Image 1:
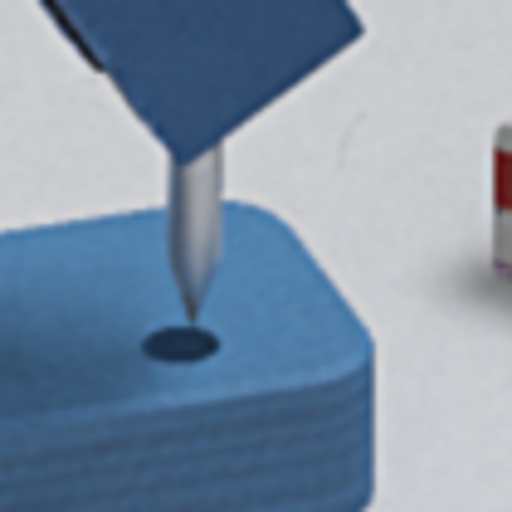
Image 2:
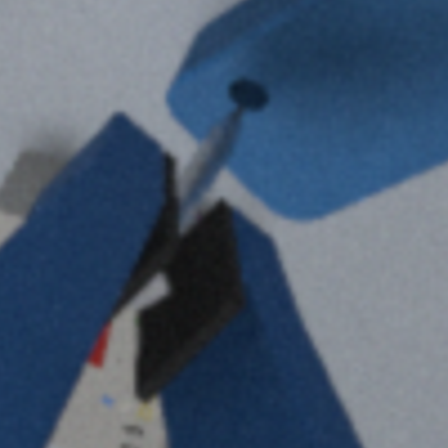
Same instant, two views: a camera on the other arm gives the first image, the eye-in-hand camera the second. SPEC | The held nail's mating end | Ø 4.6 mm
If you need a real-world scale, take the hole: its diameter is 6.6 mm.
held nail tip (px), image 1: [192, 321]
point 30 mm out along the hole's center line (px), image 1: [169, 14]
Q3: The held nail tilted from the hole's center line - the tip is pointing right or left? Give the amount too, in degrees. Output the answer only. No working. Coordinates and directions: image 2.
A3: 6.8 deg right
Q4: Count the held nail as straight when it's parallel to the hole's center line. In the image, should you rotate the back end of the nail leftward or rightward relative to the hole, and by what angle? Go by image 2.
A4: Rightward, 6.8°
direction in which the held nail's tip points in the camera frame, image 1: [0.07, 0.84, 0.54]
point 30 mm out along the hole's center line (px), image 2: [190, 238]
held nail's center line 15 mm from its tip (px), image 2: [205, 165]
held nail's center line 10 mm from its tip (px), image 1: [193, 222]
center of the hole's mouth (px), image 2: [248, 95]
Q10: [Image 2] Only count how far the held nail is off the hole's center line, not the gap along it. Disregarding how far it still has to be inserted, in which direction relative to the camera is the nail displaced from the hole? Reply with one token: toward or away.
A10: away
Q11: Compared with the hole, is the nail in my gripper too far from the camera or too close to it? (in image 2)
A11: It's too far from the camera.
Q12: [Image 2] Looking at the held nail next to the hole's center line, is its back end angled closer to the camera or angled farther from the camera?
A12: closer
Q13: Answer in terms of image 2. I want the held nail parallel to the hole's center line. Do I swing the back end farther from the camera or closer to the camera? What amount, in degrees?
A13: 3.4 deg farther
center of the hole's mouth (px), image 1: [181, 344]
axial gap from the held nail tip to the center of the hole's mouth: 1.7 mm
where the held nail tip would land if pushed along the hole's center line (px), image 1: [192, 339]
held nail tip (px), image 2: [242, 107]
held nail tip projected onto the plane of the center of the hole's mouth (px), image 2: [245, 100]
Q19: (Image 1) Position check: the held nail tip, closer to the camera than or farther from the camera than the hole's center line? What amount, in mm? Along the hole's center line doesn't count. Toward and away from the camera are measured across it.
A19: 0.8 mm farther
